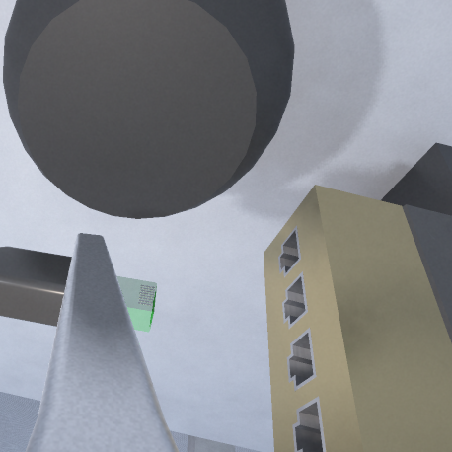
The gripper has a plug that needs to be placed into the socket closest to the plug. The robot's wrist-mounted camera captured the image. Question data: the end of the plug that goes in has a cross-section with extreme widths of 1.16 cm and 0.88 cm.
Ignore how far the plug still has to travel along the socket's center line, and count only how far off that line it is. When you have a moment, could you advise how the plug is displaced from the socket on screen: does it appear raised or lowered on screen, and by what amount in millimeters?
Raised, 3.4 mm

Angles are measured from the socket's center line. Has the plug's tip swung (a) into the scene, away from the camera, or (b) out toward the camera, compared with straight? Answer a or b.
b

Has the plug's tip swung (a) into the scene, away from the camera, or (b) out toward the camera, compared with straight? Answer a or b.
b

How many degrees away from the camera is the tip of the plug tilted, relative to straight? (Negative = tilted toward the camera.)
-5°

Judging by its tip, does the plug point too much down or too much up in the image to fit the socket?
up

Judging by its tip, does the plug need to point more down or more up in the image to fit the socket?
down

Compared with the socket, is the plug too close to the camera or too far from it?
Too close

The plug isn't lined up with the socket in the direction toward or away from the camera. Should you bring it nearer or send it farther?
Farther

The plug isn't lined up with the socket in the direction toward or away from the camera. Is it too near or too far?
Too near
